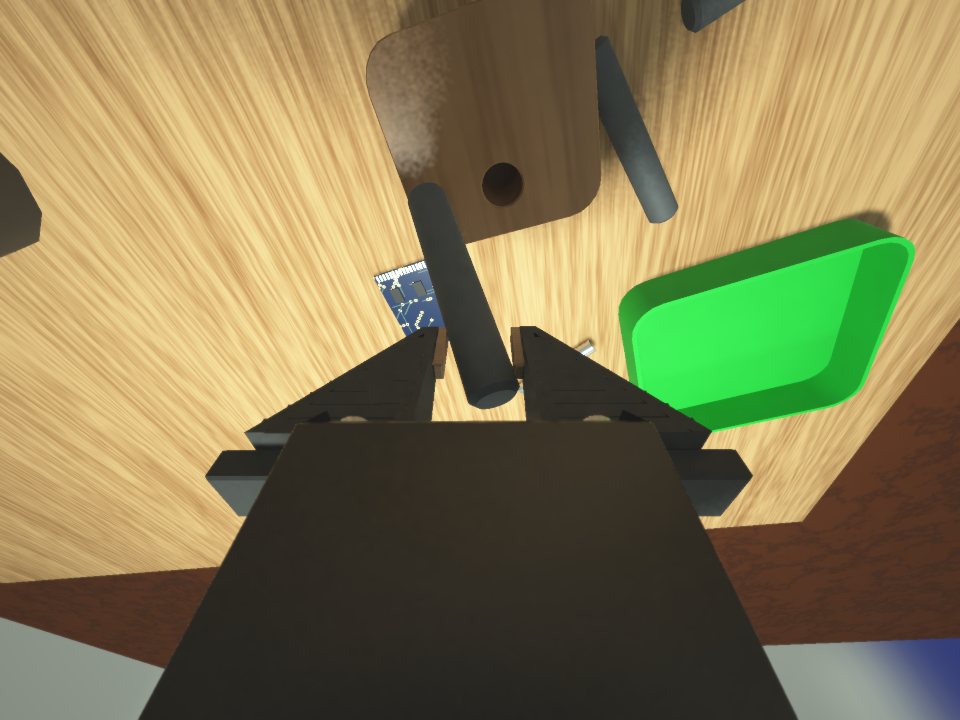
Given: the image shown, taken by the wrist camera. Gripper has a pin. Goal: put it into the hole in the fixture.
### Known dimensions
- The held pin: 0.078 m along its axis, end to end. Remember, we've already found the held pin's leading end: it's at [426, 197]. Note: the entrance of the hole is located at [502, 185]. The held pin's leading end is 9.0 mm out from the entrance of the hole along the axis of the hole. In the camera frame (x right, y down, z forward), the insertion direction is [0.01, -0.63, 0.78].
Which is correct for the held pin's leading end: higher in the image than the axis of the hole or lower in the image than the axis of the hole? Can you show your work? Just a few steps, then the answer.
Leading end at [426, 197], hole at [502, 185]
Gap along the axis ≈ 9.0 mm
Pushed straight in, it lands at [429, 191]
Its miss has a component of 5.6 px toward the bottom of the picture
Scale that way ≈ 2.98 px/mm
Offset = 5.6 / 2.98 = 1.9 mm
Final answer: lower
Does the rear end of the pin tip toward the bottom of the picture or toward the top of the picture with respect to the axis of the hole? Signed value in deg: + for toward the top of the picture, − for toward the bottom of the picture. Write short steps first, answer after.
Leading end at [426, 197]
50 mm back along its center line: [465, 310]
If it were straight, that would be at [400, 254]
The difference has a component of 65.9 px toward the bottom of the picture
At about 3.53 px/mm, that's 65.9 / 3.53 = 18.7 mm
Its rear end leans asin(18.7 / 50) = 22° that way, so its leading end points toward the top of the picture
Final answer: -22
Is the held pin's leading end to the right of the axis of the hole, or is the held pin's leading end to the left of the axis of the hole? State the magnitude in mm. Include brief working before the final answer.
Leading end at [426, 197], hole at [502, 185]
Gap along the axis ≈ 9.0 mm
Pushed straight in, it lands at [429, 191]
Its miss has a component of 73.0 px to the left
Scale that way ≈ 2.75 px/mm
Offset = 73.0 / 2.75 = 26.5 mm
Final answer: left, 26.5 mm
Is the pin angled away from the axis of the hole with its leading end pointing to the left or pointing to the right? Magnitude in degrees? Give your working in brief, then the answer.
Leading end at [426, 197]
50 mm back along its center line: [465, 310]
If it were straight, that would be at [400, 254]
The difference has a component of 56.5 px to the right
At about 3.86 px/mm, that's 56.5 / 3.86 = 14.6 mm
Its rear end leans asin(14.6 / 50) = 17° that way, so its leading end points to the left
Final answer: left, 17°
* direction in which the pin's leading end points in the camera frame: [-0.29, -0.84, 0.45]
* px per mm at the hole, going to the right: 2.8
